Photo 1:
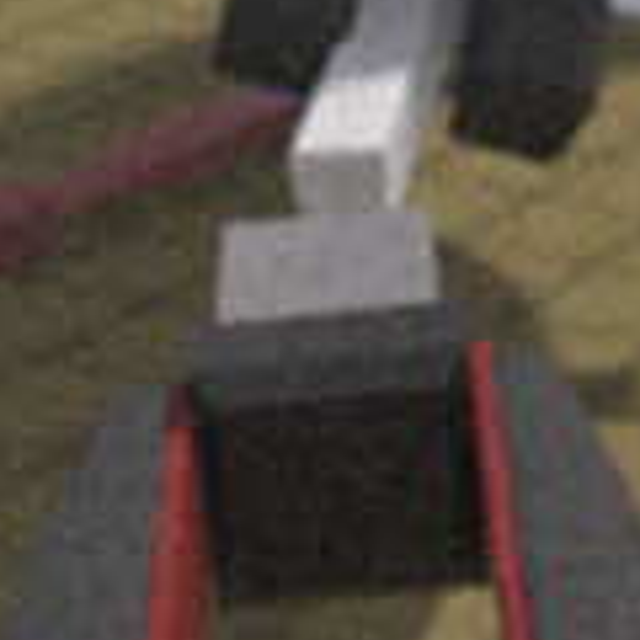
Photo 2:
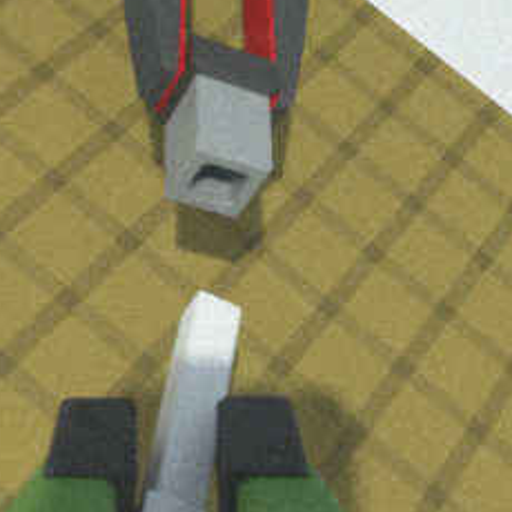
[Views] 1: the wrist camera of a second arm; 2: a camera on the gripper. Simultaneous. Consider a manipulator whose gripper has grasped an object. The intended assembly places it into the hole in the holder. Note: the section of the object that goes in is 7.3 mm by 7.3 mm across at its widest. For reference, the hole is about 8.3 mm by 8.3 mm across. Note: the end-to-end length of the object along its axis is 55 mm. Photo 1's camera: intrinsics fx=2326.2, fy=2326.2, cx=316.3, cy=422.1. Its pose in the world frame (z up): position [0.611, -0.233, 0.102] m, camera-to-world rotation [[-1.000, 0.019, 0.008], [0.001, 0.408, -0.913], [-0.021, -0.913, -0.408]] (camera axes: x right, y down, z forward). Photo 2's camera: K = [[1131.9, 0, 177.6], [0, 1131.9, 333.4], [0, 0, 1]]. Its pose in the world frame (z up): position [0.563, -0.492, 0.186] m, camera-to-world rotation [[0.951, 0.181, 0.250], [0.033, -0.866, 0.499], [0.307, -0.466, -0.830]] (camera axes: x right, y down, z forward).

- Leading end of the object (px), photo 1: (340, 193)
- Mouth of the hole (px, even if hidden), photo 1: (336, 305)
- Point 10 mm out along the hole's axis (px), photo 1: (335, 245)
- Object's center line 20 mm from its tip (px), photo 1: (383, 80)
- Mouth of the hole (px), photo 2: (217, 185)
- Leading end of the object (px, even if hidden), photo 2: (211, 311)
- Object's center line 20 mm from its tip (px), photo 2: (190, 412)
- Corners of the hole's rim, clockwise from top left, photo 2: (204, 162), (251, 176), (229, 207), (183, 193)
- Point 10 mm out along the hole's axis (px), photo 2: (217, 233)
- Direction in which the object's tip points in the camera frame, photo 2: [0.17, -0.72, 0.67]
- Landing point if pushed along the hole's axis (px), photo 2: (210, 191)
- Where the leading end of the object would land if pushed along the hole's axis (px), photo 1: (344, 329)

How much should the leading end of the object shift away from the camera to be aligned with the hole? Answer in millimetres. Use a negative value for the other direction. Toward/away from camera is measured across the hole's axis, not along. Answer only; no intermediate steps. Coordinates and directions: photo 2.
-1.6

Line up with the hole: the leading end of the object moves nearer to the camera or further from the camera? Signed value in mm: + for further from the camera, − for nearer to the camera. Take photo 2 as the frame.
-1.6

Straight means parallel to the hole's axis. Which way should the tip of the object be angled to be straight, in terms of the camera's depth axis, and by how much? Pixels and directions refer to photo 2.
Toward the camera, 9°

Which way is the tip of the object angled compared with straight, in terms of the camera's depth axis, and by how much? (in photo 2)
Away from the camera, 9°

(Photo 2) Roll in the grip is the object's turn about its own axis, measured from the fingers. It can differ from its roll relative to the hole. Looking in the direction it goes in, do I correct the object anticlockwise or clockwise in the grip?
anticlockwise

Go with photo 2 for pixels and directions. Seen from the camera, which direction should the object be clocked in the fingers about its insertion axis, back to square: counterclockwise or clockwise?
counterclockwise

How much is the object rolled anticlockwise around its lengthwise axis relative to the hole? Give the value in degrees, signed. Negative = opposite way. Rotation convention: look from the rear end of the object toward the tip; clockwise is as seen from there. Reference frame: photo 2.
-1

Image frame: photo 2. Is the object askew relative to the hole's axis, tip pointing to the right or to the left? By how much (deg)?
9° right

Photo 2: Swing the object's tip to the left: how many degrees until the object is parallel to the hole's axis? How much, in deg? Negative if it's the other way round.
9

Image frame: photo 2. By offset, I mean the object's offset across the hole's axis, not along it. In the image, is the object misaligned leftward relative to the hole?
Yes

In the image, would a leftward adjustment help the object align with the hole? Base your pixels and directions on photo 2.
No
